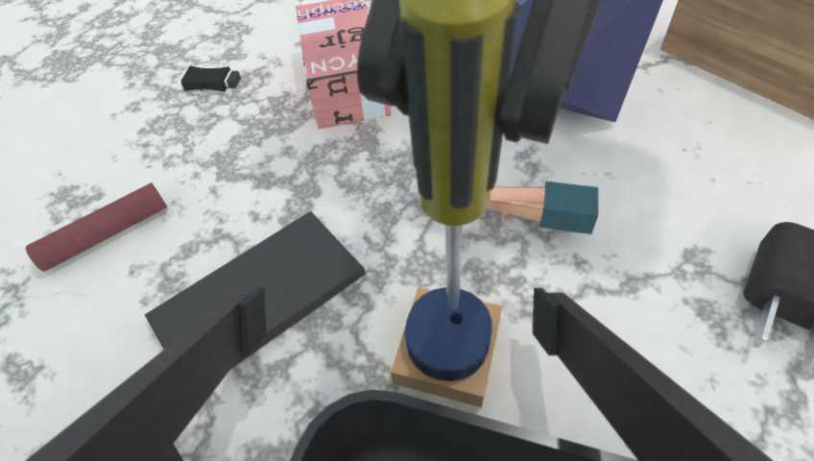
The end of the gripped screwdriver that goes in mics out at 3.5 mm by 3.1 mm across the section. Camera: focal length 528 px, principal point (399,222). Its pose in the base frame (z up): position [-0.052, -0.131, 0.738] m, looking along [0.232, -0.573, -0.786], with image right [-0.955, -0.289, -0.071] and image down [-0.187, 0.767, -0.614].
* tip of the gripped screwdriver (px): (452,304)
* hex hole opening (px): (456,318)
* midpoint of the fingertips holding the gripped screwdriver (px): (452,118)
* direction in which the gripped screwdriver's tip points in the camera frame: [0.08, 0.49, 0.87]
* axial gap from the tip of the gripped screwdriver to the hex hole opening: 10 mm
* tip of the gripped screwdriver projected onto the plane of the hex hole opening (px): (452,321)

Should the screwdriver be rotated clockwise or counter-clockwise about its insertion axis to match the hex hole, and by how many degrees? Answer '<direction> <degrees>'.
counter-clockwise 14

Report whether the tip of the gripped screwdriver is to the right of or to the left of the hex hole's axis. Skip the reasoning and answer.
left

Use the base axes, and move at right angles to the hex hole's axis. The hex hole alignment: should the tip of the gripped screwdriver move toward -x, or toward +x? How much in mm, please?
-x, 1 mm

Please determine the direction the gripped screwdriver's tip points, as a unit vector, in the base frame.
[0.03, -0.15, -0.99]

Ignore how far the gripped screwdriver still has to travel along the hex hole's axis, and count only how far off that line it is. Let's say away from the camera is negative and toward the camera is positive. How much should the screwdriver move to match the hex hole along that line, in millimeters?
-1 mm

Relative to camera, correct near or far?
Far

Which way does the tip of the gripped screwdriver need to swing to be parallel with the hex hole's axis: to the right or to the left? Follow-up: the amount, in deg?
0°

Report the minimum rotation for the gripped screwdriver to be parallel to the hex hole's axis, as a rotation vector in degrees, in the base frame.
[9, 2, 0]

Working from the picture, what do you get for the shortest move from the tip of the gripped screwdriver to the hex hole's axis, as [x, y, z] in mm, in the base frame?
[-0.9, -1.2, 0.0]

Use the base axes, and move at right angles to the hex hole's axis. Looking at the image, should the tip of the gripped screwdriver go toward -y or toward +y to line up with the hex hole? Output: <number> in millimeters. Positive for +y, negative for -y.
-1

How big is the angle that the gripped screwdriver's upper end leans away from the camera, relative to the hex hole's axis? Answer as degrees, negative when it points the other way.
-9
